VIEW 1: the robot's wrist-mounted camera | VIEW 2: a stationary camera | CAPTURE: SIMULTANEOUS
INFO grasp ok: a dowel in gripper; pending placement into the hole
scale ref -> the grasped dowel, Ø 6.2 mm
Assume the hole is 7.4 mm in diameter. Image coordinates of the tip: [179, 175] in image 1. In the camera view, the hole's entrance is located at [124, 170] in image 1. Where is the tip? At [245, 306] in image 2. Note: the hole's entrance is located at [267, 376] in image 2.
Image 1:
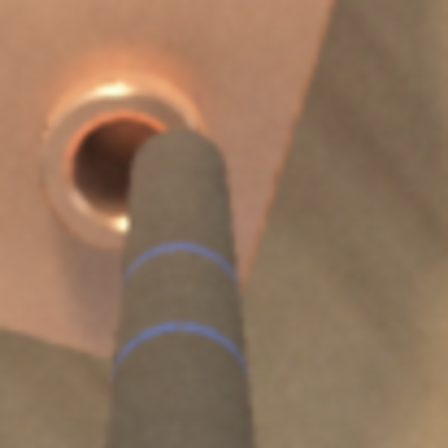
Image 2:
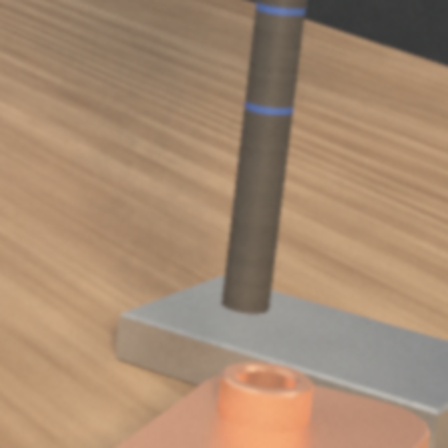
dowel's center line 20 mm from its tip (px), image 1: [179, 265]
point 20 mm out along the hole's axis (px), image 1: [119, 252]
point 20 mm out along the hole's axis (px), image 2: [283, 230]
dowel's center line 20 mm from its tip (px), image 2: [262, 157]
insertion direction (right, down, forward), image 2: [-0.08, 0.98, 0.19]
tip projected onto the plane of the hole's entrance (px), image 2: [237, 378]
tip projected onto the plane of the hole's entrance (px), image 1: [177, 139]

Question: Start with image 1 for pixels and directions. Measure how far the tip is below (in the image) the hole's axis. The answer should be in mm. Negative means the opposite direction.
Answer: -2

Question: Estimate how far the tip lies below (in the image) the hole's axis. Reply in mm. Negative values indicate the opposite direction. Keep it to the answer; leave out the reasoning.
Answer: -2

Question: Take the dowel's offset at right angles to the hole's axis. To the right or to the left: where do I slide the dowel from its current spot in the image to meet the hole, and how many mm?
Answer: To the left, 4 mm

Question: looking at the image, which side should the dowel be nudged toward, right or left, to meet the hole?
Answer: left
